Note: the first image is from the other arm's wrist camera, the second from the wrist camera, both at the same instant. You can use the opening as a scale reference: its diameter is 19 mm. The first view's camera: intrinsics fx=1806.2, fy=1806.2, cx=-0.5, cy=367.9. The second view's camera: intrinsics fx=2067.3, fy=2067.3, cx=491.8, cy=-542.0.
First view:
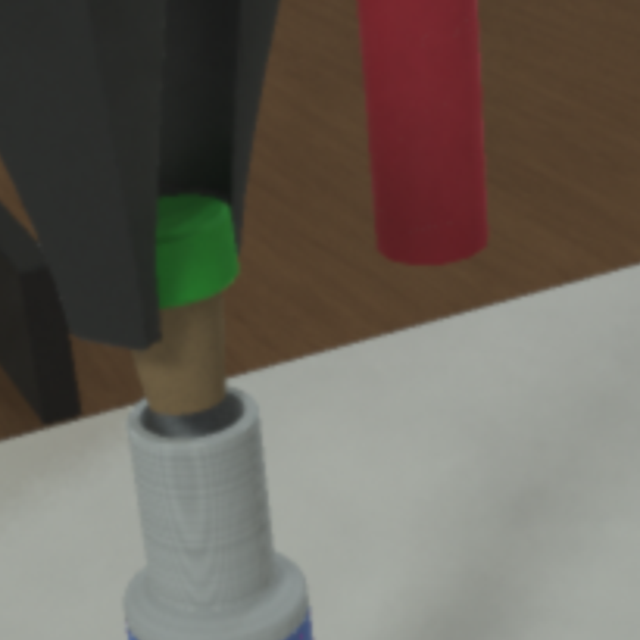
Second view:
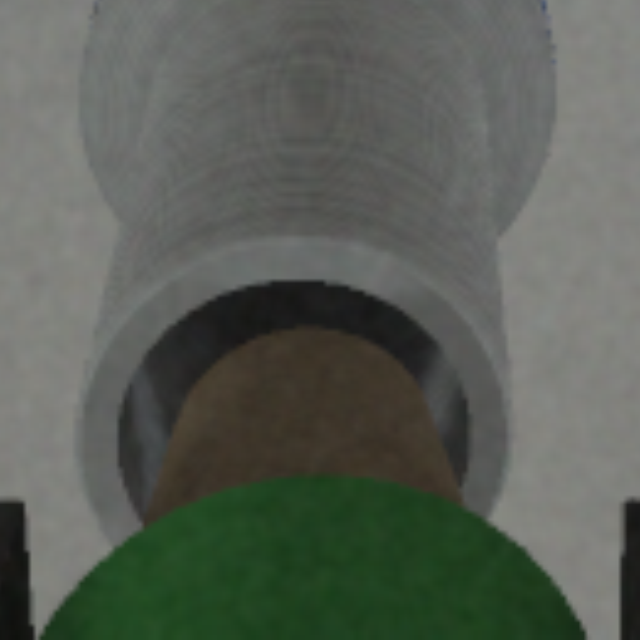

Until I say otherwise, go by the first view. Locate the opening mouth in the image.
(192, 413)
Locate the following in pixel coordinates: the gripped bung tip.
(187, 398)
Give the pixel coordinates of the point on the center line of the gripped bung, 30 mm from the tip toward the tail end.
(159, 239)
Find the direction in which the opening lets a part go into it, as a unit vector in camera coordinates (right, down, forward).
[0.16, 0.89, 0.43]
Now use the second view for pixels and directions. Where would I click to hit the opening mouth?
(294, 441)
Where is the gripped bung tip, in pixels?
(304, 454)
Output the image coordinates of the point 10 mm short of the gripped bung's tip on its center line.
(305, 574)
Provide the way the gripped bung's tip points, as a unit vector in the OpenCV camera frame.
[-0.10, -0.09, 0.99]
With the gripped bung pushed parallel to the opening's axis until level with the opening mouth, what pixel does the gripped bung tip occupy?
(306, 424)
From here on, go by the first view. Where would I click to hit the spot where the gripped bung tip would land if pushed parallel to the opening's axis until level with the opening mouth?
(188, 410)
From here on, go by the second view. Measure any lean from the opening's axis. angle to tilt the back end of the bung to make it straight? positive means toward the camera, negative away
-5°
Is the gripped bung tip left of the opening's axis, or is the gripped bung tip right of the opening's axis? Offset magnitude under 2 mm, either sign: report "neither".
neither
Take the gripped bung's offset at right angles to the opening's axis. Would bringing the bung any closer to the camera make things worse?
Yes
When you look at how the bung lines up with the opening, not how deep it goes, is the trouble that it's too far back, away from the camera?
No
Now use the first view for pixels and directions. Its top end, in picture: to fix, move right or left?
right
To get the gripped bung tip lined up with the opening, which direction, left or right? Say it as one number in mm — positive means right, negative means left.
0.5
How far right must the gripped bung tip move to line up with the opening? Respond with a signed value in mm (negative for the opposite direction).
0.5
